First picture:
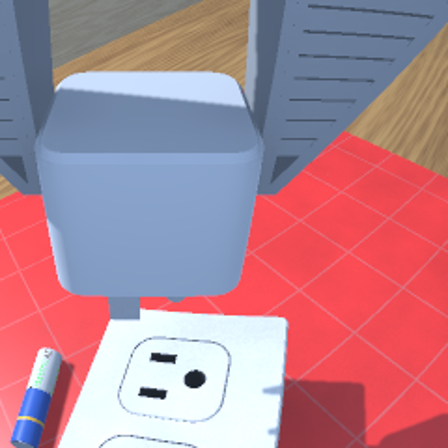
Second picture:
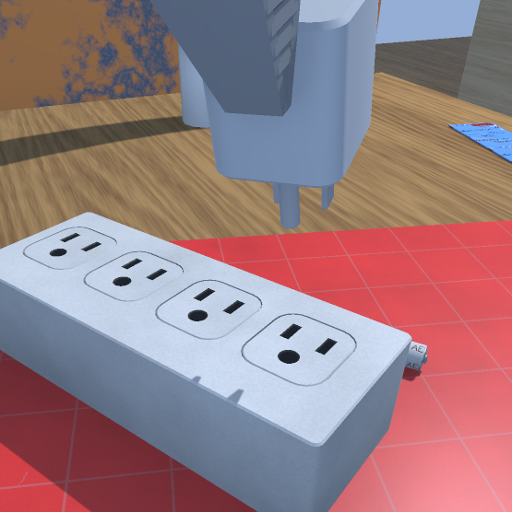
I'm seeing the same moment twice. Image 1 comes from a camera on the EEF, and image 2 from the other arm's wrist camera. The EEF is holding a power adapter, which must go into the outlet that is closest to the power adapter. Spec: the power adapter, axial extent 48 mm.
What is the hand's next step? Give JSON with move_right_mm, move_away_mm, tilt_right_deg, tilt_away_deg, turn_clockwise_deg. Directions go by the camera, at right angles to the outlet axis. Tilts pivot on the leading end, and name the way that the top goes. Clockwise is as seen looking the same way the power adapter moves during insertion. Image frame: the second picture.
{"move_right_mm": 3.5, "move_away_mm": -0.8, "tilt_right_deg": 5, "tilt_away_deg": 9, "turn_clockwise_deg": 15}
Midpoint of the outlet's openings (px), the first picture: (175, 377)
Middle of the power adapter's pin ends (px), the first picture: (149, 295)
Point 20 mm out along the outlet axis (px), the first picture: (164, 339)
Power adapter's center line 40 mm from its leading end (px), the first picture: (149, 146)
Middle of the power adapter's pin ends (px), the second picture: (297, 211)
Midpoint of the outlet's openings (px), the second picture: (299, 346)
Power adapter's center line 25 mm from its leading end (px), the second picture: (294, 113)
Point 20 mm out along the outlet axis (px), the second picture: (304, 290)
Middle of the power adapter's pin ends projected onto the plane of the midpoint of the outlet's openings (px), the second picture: (287, 344)
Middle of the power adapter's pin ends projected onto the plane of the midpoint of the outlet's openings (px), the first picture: (176, 387)
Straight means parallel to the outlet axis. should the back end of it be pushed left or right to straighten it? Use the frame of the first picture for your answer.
left
